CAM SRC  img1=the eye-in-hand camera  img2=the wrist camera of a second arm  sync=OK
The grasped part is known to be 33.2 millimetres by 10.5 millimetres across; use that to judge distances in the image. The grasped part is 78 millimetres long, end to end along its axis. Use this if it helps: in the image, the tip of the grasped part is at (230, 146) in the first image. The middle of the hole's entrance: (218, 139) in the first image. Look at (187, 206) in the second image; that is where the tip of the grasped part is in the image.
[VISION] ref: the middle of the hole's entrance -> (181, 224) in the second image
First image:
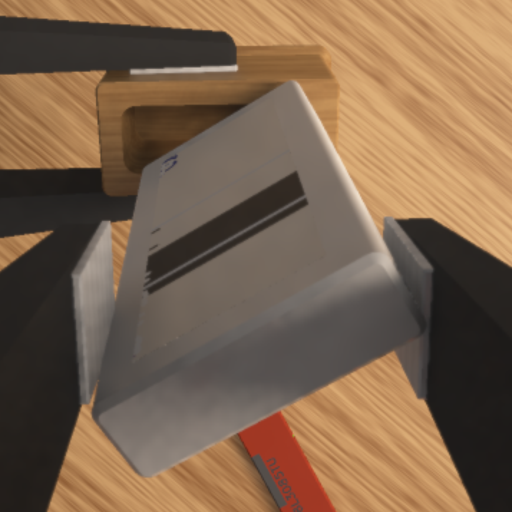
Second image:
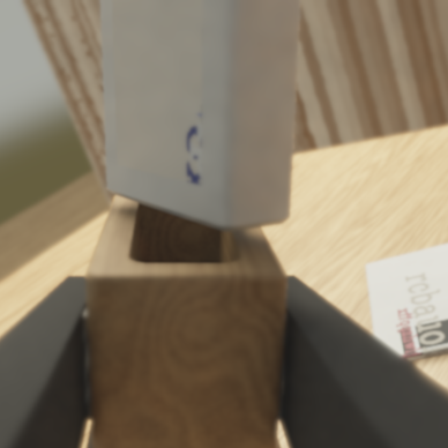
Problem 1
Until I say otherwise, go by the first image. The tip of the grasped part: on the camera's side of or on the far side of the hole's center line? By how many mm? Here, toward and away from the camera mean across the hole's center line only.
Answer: far side, 0.8 mm

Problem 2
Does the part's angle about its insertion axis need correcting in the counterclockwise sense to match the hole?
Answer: No.

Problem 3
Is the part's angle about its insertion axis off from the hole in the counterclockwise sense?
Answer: Yes.

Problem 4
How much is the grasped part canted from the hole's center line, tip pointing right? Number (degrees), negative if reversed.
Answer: -1

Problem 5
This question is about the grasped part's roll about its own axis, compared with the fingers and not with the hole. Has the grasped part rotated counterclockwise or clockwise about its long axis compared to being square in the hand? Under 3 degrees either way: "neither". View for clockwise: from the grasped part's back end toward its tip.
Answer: counterclockwise

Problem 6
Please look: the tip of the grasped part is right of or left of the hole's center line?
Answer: right

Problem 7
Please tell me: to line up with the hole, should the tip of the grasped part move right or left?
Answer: left

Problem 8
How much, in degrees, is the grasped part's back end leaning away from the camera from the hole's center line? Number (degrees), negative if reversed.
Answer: 0

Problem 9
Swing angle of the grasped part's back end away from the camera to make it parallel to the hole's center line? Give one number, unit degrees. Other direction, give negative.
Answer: 0
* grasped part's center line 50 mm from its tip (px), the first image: (243, 257)
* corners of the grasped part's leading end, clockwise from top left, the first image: (145, 170), (292, 82), (316, 122), (171, 207)
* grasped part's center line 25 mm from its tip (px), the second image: (188, 15)
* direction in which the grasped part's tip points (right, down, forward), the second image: [0.01, 0.95, 0.30]
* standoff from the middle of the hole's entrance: 2.1 mm
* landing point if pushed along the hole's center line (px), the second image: (187, 221)
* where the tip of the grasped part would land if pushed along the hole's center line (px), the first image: (230, 143)
